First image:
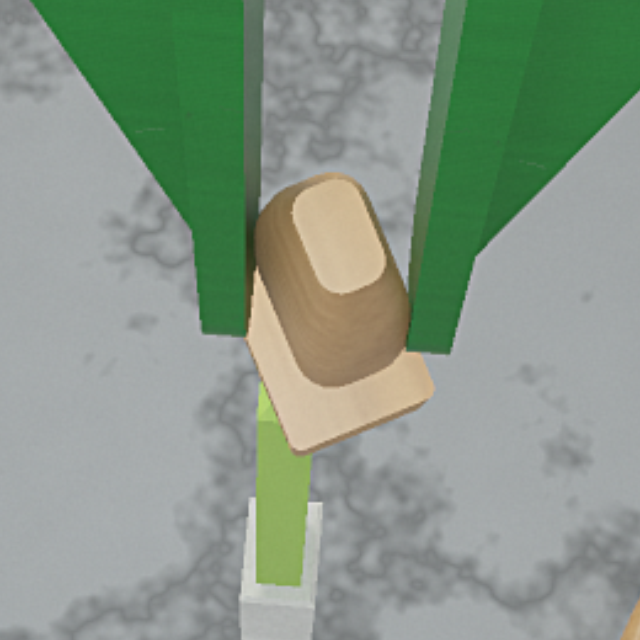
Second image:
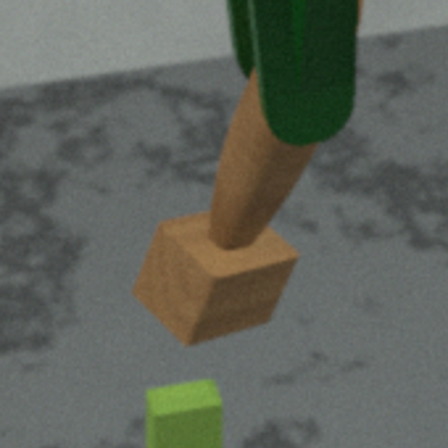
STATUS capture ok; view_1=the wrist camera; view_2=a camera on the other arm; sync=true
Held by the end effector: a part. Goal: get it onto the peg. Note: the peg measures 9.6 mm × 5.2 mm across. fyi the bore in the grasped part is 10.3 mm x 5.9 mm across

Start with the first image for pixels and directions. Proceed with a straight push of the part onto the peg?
No. Tilt the part's back end 19 deg further from the camera, pivoting on its lower end. Turn it 27 deg clockwise, as seen from its back end. Move the part 2.7 mm to the left and 3.0 mm further from the camera. Then guide it straight on.
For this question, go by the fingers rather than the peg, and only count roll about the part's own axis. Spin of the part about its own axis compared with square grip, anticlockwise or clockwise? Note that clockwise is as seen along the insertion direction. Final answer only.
Anticlockwise
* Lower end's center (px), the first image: (323, 342)
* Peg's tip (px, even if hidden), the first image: (290, 368)
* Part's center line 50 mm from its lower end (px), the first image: (338, 238)
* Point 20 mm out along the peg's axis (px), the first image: (294, 260)
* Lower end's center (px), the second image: (201, 308)
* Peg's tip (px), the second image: (184, 390)
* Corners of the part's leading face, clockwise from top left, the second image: (128, 292), (214, 270), (271, 323), (186, 349)
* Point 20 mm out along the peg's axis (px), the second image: (184, 277)
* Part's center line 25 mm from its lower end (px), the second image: (266, 154)
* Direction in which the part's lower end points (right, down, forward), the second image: [-0.35, 0.77, 0.53]
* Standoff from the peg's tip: 11.8 mm
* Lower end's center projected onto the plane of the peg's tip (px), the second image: (200, 373)
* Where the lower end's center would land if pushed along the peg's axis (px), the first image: (318, 400)
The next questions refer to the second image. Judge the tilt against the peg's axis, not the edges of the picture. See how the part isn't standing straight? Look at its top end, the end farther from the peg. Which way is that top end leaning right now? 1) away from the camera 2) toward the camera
1
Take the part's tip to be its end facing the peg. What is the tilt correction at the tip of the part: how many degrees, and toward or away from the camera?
5° away from the camera
